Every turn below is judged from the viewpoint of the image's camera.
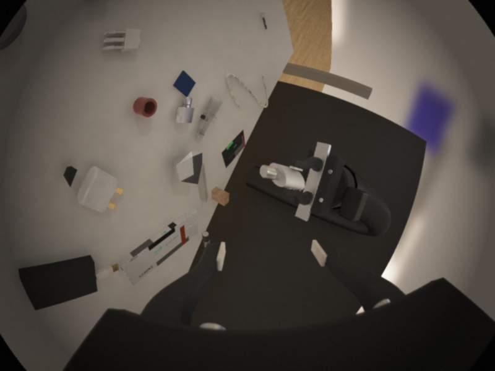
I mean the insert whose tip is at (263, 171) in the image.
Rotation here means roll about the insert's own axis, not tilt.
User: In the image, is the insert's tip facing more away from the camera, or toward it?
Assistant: Toward
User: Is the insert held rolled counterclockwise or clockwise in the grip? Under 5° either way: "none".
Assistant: Clockwise
